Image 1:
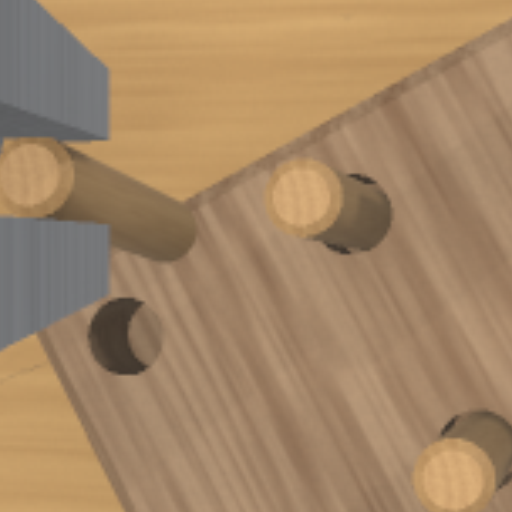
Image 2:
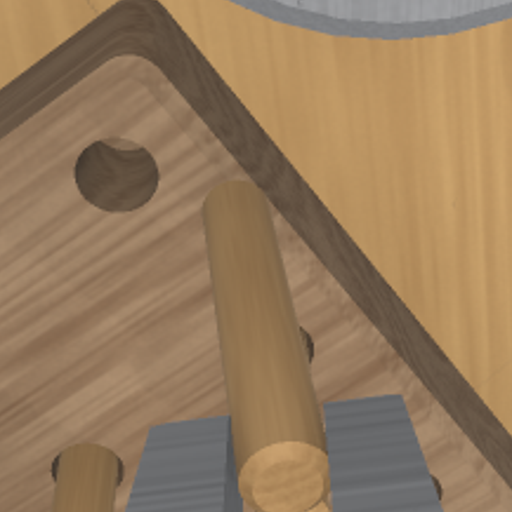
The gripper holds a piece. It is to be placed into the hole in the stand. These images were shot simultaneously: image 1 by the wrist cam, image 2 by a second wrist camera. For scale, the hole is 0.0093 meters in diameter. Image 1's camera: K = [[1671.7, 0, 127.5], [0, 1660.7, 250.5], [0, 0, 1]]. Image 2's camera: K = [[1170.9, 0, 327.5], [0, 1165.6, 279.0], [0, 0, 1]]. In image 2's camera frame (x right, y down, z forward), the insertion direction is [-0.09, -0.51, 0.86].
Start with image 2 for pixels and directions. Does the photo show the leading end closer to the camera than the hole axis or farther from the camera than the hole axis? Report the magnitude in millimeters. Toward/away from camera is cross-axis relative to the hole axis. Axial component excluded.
2.5 mm farther

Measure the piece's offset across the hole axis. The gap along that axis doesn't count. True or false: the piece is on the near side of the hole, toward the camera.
False

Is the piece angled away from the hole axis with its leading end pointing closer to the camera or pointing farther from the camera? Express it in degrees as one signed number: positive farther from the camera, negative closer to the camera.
0

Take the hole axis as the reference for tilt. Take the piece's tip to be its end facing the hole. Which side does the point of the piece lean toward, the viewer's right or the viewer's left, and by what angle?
The viewer's left, 3°

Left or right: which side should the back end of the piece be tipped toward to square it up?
Left
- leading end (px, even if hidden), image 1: (167, 231)
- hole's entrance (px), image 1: (125, 336)
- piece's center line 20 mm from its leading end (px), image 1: (119, 211)
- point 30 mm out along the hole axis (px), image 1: (42, 341)
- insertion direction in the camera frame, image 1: [0.28, 0.03, 0.96]
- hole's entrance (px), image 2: (116, 175)
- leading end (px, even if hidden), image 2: (235, 206)
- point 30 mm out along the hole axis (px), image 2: (95, 320)
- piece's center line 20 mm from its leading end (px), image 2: (252, 297)
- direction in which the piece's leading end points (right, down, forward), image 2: [-0.15, -0.50, 0.85]
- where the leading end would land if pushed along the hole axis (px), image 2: (234, 201)
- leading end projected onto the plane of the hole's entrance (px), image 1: (169, 231)
